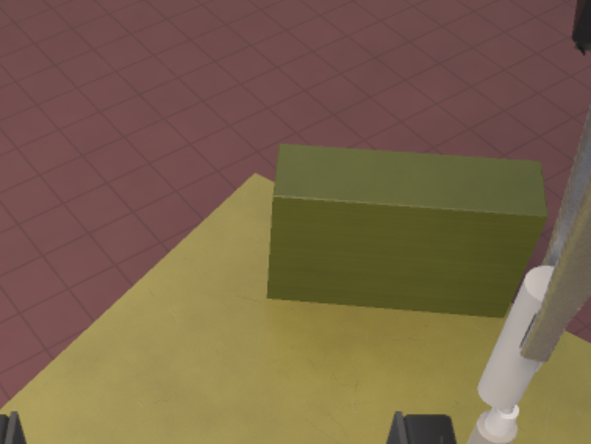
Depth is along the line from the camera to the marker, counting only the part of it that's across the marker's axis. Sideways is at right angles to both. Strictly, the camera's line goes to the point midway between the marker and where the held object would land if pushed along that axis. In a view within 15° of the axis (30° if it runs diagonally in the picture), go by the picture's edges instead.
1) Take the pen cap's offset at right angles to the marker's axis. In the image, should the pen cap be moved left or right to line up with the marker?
Right
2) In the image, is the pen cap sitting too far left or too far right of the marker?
Left
